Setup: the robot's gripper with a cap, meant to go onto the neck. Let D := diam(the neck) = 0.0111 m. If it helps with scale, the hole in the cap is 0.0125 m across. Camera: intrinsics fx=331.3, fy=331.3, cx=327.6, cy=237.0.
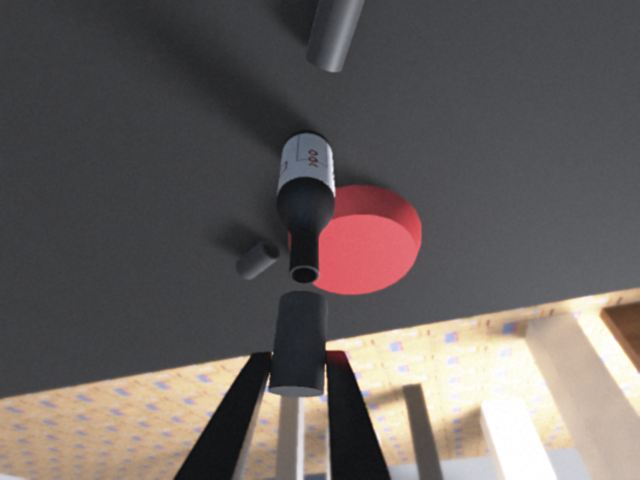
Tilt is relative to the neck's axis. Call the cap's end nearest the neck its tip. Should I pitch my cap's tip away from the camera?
Yes.
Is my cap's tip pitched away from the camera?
No.
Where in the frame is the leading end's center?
(303, 301)
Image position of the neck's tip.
(304, 275)
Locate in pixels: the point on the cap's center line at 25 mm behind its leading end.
(297, 379)
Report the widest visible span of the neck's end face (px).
31 px
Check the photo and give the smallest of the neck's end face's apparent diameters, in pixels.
19 px
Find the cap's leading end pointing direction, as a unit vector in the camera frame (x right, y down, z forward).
[0.03, -0.82, 0.58]
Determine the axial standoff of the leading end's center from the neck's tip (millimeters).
11.1 mm
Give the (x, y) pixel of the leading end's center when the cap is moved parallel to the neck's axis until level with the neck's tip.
(304, 275)
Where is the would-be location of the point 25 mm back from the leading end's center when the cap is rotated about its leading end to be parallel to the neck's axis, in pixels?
(301, 374)
